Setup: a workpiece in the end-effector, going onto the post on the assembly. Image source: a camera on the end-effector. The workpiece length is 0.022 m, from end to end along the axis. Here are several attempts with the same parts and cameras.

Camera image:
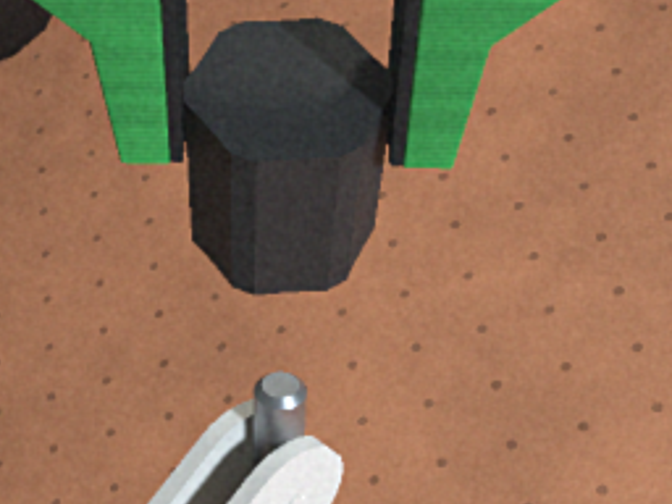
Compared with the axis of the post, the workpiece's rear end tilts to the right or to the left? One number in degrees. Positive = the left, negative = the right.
-1
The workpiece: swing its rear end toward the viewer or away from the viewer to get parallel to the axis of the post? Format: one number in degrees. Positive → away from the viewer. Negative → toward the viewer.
12
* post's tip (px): [280, 384]
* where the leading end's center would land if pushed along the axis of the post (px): [278, 406]
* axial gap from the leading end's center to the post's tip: 30.2 mm

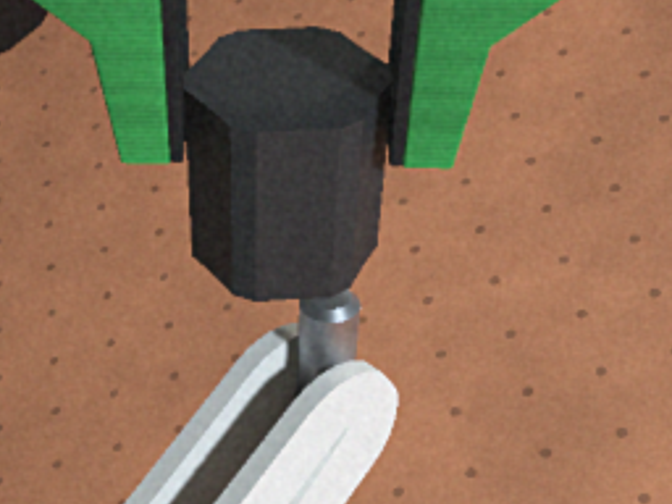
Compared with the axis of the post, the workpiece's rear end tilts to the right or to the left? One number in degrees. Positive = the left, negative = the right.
0
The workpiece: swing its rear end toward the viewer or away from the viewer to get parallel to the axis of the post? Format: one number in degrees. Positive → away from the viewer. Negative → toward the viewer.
3
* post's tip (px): [330, 296]
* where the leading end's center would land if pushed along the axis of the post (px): [282, 294]
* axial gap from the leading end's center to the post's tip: 7.1 mm

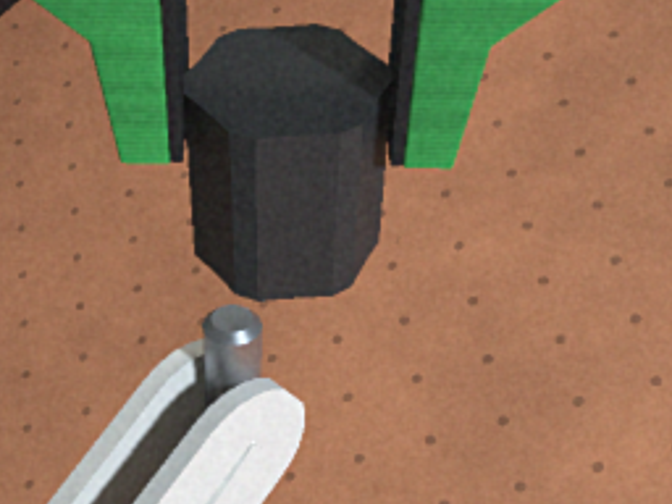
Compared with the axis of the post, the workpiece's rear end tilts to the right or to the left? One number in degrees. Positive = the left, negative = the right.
1
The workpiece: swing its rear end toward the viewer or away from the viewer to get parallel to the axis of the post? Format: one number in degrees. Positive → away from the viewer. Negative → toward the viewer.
2
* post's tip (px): [232, 318]
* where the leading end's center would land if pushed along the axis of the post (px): [283, 318]
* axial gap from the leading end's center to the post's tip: 11.7 mm

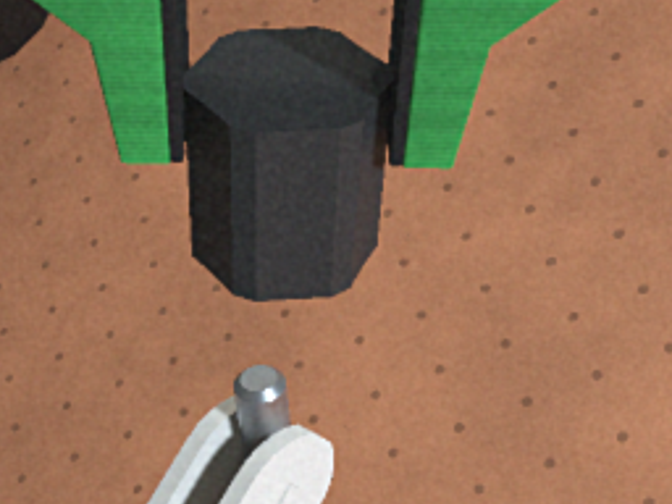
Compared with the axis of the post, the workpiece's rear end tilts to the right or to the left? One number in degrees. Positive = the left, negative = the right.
-6
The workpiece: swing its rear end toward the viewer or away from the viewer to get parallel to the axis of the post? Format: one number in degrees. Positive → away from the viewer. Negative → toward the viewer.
-1
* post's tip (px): [258, 378]
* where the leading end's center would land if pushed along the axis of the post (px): [301, 415]
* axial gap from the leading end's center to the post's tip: 29.0 mm
